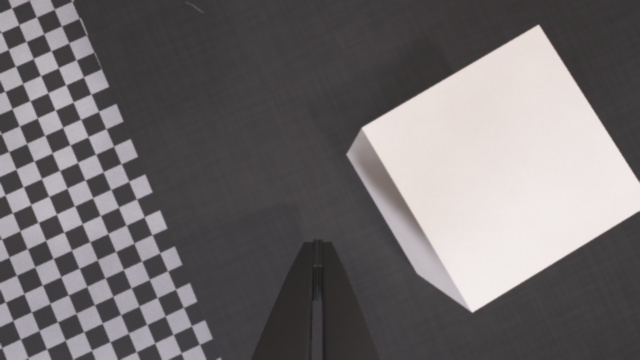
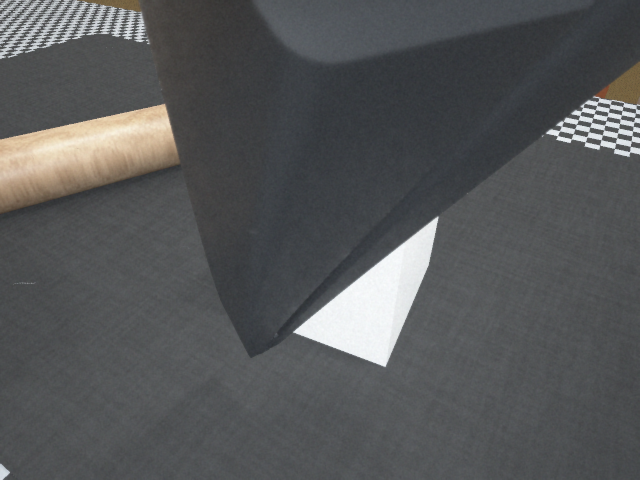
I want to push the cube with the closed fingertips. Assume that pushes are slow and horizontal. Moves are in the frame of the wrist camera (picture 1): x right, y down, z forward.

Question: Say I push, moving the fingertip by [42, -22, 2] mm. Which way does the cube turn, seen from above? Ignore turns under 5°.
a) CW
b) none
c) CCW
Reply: b
